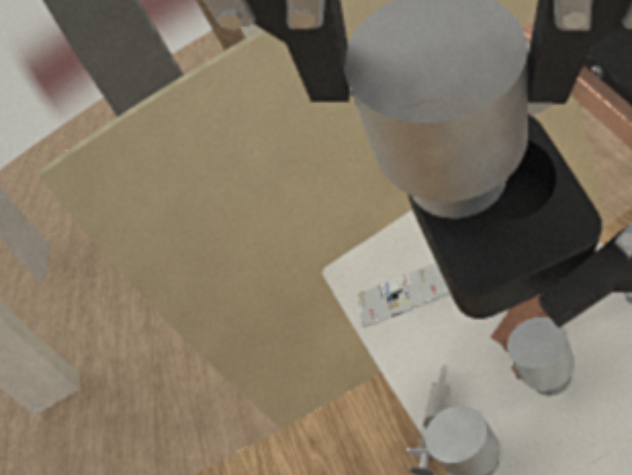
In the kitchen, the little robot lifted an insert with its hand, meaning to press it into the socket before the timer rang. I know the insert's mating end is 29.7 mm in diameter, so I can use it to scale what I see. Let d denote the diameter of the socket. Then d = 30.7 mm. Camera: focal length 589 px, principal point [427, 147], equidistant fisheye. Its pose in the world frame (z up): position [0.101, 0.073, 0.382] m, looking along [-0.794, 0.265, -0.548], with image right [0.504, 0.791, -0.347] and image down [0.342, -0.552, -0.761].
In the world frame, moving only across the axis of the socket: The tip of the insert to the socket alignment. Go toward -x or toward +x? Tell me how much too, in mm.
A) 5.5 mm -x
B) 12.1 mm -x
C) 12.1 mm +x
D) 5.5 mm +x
D
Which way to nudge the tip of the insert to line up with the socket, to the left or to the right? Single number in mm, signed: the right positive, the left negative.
+15.0
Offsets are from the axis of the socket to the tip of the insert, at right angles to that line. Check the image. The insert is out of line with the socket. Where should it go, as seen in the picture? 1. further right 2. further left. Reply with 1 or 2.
1
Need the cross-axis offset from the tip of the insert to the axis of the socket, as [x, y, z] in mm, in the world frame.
[5.5, 14.2, -2.4]
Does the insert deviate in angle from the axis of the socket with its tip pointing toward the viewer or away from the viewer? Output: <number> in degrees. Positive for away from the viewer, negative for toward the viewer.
0
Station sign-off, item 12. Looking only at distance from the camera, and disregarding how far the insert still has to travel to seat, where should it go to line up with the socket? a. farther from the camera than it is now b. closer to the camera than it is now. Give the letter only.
a
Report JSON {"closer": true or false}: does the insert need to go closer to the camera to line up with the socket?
{"closer": false}
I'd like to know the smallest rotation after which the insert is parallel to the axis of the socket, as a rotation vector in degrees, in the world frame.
[-1, 1, 0]
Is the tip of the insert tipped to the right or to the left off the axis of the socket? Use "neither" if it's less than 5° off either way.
neither
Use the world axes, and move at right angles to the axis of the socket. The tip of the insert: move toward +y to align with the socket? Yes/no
yes
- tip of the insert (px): [457, 175]
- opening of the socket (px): [507, 176]
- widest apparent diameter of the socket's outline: 99 px
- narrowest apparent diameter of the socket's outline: 84 px
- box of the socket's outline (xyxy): [457, 135, 556, 220]
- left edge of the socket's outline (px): [457, 180]
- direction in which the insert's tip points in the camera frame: [0.14, 0.56, 0.81]
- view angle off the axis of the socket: 32°
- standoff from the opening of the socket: 8.8 mm
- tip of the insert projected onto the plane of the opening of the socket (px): [459, 190]
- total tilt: 1°
